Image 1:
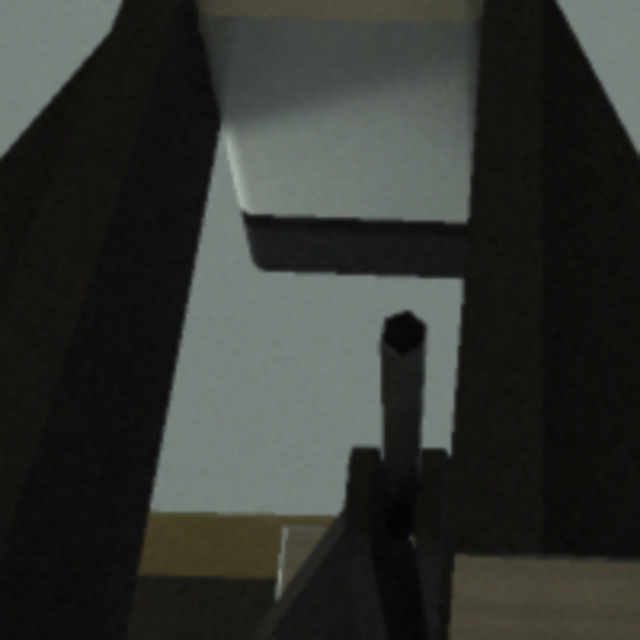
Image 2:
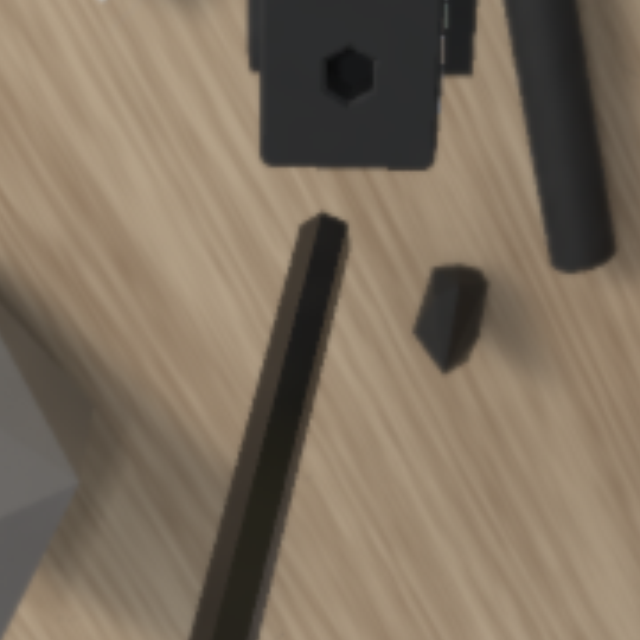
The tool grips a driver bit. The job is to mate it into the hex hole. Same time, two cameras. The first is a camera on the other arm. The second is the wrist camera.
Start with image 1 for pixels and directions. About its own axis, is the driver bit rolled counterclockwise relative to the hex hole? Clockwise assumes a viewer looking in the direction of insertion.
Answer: Yes
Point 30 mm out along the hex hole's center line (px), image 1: [398, 370]
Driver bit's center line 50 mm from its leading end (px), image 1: [402, 468]
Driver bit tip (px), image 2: [325, 234]
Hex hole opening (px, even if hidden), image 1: [378, 169]
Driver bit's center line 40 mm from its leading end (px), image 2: [234, 598]
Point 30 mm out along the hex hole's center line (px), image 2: [321, 207]
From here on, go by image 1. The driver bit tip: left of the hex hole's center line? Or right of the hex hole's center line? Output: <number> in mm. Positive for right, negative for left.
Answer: 0.7
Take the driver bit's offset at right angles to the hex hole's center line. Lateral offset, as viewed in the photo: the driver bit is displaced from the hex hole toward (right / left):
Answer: Right
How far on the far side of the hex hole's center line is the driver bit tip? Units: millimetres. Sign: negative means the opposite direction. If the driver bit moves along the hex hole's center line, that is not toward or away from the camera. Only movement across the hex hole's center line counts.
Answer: 2.4
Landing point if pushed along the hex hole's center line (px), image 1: [385, 137]
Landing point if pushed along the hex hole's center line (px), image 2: [351, 106]
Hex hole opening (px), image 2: [349, 76]
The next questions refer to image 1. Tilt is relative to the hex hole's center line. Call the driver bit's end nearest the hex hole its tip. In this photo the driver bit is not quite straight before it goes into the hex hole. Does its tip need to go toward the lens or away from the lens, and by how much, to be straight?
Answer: Away from the lens, 11°
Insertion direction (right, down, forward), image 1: [-0.02, -0.63, -0.78]
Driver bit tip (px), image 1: [403, 333]
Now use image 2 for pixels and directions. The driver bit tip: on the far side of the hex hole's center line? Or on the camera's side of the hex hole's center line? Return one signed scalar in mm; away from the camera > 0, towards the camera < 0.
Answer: 2.3
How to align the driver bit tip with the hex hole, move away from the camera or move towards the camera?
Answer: Towards
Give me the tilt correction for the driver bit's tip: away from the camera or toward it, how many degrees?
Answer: Away from the camera, 11°
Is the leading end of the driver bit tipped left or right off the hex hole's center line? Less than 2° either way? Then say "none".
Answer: none
